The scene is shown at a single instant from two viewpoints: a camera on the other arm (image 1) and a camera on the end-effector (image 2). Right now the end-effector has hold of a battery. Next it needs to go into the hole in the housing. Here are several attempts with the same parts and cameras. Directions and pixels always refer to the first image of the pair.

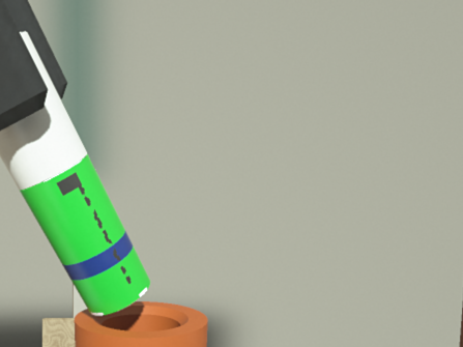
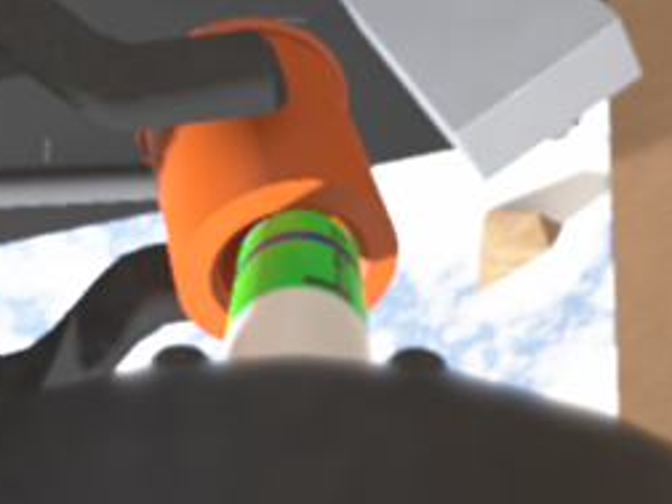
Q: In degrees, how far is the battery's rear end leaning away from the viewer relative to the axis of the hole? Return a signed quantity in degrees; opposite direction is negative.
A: -12
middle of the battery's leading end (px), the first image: (120, 296)

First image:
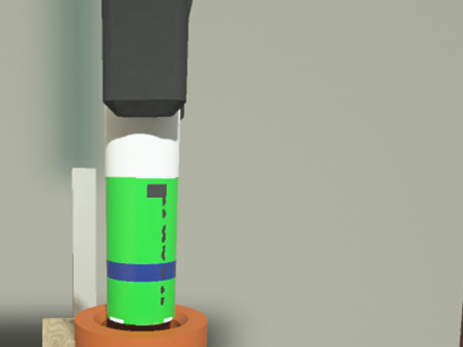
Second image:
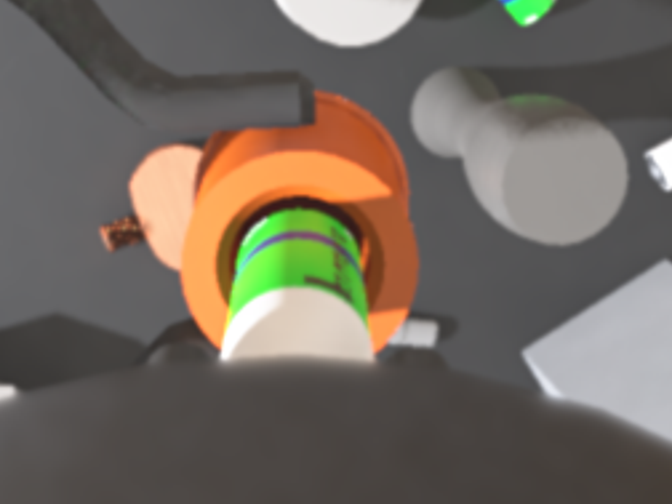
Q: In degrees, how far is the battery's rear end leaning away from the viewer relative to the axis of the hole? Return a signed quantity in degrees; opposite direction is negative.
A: 0
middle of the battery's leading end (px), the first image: (140, 316)

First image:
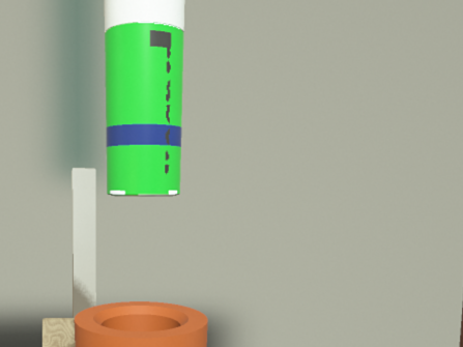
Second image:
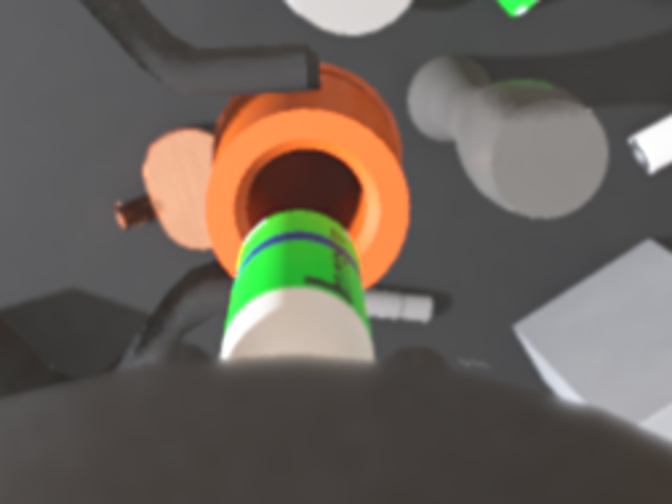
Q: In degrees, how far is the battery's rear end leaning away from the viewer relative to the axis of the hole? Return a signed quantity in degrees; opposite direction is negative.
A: 0
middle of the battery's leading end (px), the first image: (143, 195)
